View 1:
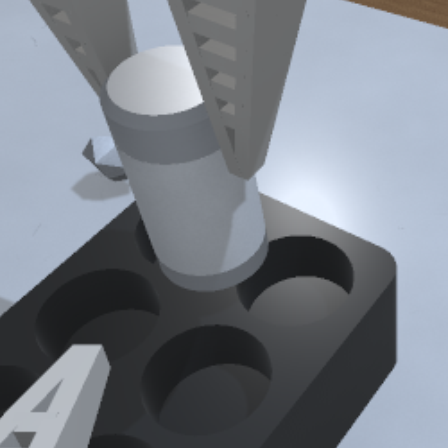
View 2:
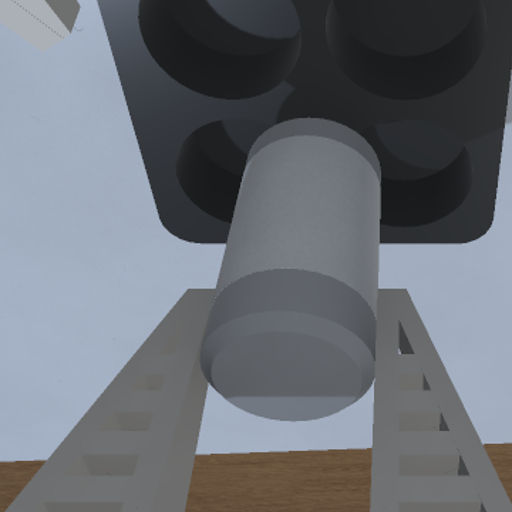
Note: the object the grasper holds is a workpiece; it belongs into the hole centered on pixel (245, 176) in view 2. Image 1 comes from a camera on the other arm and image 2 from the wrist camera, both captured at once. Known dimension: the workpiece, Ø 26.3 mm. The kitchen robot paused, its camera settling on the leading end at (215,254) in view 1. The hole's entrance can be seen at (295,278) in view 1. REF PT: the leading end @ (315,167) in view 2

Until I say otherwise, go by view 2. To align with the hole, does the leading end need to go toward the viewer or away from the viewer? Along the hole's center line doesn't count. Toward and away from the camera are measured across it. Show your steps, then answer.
View 2: leading end at (315,167), hole at (245,176)
View 1: leading end at (215,254), hole at (295,278)
Let g be the gap along the axis, d the offset away from view 2's camera, and s the offset to the right in view 2
s ≈ 13.5 mm
In view 2 it looks -5.0 mm out along the axis: 0.64 g + 0.76 d - 0.05 s = -5.0
In view 1 it looks -18.1 mm across the axis (right is positive): 0.84 d - 0.54 s = -18.1
Solving: g = 8.5 mm, d = -12.9 mm
Answer: Away
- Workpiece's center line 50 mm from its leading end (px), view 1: (167,83)
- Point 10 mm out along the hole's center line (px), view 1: (290,252)
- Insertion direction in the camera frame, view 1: [0.01, 0.63, 0.77]
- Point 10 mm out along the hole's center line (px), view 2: (238,206)
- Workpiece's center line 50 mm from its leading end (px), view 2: (287,373)
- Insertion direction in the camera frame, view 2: [0.00, -0.68, 0.74]
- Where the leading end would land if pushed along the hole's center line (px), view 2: (318,141)
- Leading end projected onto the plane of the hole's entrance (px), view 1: (221,276)
